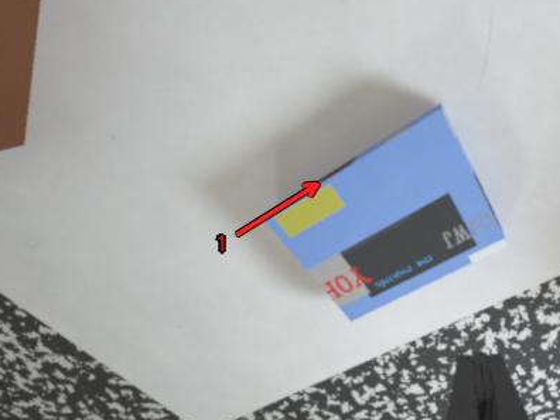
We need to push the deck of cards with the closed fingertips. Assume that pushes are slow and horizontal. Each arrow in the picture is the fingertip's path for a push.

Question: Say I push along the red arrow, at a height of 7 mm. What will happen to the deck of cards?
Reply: It slides, and turns clockwise by about 25° (seen from above).
